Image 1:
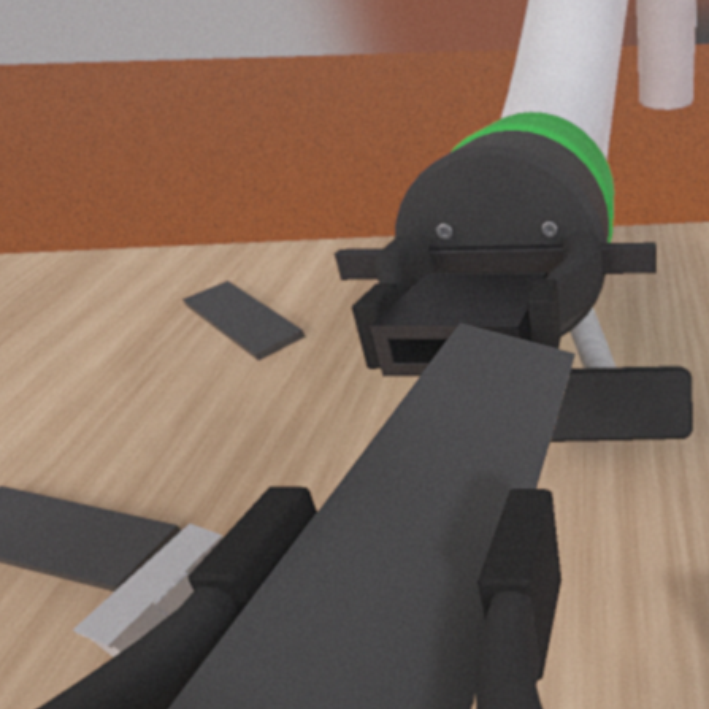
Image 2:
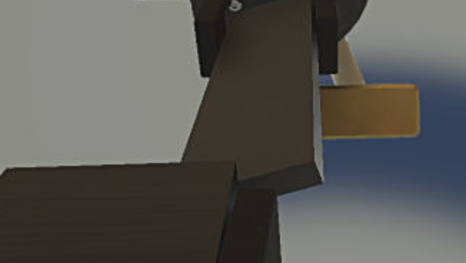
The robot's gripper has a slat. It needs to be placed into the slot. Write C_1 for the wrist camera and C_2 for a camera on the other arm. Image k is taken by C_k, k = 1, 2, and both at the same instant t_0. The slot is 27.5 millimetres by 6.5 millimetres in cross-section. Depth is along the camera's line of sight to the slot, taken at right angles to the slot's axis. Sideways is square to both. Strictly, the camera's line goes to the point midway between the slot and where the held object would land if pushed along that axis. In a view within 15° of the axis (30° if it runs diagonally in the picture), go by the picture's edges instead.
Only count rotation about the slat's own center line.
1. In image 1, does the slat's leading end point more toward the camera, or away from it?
Away
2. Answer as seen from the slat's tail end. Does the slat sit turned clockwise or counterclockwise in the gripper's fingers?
Clockwise
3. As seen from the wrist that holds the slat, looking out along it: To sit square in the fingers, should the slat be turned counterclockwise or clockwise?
Counterclockwise
